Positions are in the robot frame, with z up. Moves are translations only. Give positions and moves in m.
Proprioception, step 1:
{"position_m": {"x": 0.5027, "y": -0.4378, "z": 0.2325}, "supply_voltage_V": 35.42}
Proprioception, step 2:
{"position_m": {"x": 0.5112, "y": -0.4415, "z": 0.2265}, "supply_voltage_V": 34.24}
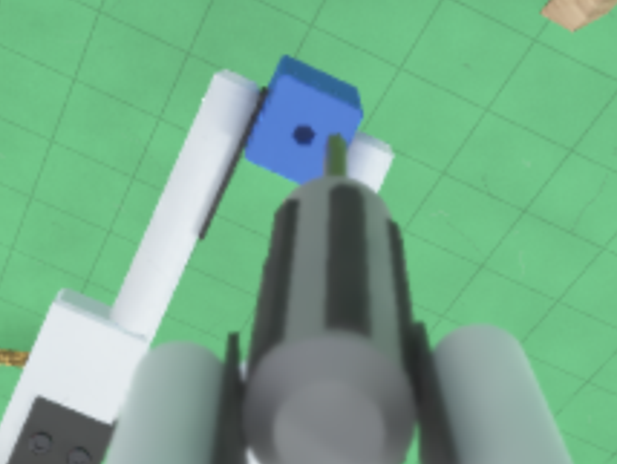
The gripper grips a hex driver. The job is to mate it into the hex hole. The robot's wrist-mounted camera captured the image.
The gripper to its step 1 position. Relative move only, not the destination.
{"x": -0.0085, "y": 0.0037, "z": 0.0060}

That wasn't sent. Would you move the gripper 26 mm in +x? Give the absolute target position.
{"x": 0.5372, "y": -0.4415, "z": 0.2265}

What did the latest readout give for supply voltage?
34.24 V
